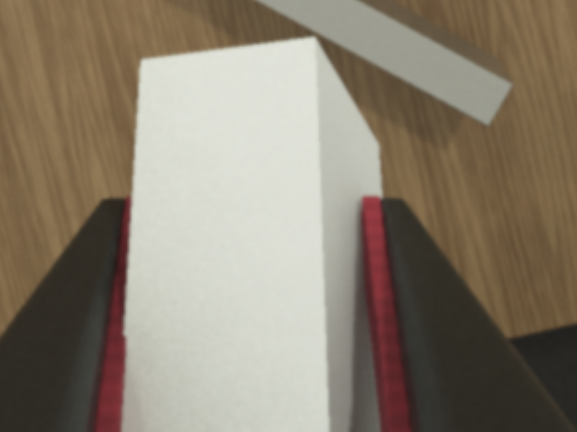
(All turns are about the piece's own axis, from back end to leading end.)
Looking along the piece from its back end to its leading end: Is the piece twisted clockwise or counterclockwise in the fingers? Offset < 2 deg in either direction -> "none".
Counterclockwise
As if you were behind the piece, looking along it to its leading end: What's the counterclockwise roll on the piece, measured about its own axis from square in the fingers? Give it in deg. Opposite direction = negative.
17
